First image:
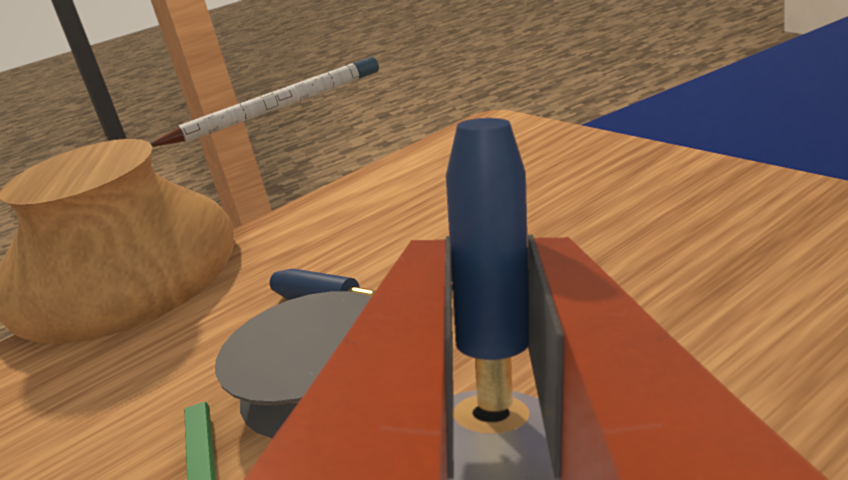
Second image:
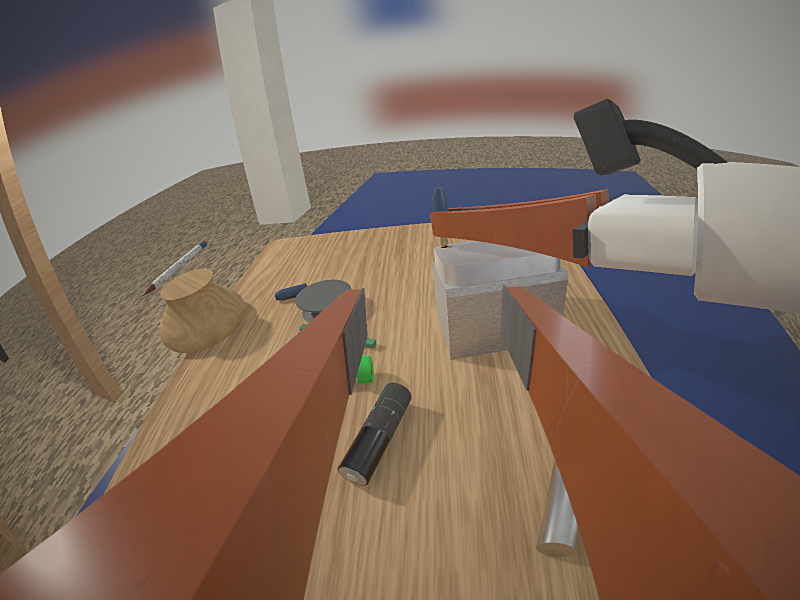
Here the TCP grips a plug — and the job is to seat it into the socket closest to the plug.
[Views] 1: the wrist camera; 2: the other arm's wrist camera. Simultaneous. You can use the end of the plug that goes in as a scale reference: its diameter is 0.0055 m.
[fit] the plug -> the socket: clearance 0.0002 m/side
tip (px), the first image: x=495, y=405
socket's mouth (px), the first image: x=491, y=412
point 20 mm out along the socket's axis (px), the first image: x=488, y=292
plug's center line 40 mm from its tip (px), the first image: x=484, y=152
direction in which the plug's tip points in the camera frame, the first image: [0.06, 0.93, 0.35]
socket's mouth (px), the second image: x=444, y=247
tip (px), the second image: x=444, y=245
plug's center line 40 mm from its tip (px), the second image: x=439, y=193
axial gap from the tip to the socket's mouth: 1.1 mm
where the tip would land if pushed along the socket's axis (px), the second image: x=444, y=246
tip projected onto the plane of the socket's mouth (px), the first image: x=495, y=412
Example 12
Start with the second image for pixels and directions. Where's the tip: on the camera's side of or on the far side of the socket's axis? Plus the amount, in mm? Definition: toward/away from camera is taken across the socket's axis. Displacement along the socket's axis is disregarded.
far side, 0.6 mm
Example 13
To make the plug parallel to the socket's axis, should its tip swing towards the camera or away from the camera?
towards
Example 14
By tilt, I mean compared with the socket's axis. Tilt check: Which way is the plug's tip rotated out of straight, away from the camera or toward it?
The tip is rotated 2° away from the camera.
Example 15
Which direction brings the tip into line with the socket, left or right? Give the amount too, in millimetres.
left, 0.3 mm
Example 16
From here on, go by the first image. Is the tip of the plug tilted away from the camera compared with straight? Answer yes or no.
yes
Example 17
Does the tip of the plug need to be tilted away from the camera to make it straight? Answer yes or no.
no
